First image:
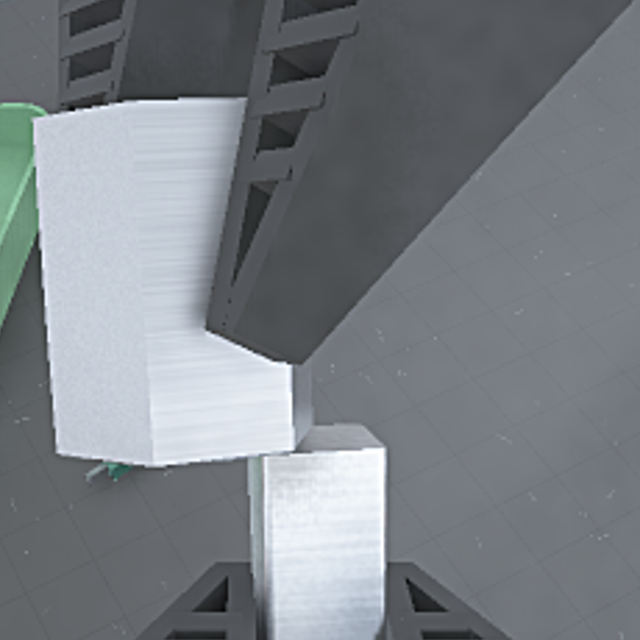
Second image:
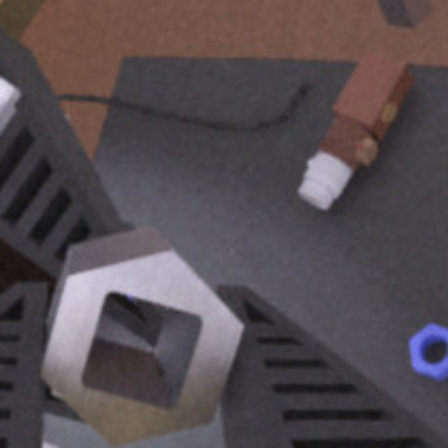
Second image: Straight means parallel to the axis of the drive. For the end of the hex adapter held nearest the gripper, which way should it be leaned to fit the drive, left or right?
left
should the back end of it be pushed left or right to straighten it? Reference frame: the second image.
left
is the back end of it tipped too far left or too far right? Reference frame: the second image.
right
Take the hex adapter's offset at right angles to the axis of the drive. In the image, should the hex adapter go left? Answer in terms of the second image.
Yes
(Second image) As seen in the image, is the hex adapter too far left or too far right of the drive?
Too far right
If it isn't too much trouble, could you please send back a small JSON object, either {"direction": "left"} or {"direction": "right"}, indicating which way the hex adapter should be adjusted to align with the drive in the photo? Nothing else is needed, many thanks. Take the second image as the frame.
{"direction": "left"}
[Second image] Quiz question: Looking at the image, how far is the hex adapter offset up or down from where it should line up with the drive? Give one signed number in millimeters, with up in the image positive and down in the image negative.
+12.7 mm
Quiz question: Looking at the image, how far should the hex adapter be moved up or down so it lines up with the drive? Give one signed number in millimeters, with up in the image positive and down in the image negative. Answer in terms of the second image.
-12.7 mm
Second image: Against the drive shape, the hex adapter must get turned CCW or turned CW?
CW
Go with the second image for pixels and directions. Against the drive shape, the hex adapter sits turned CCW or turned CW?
CCW
